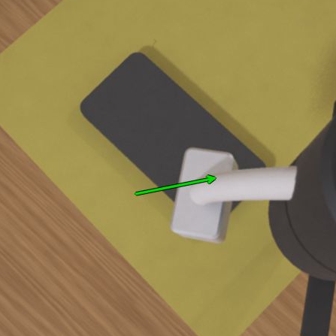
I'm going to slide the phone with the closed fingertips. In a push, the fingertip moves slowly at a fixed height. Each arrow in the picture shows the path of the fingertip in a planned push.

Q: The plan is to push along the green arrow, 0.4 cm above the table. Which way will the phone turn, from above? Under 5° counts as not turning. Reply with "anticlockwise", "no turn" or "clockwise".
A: anticlockwise
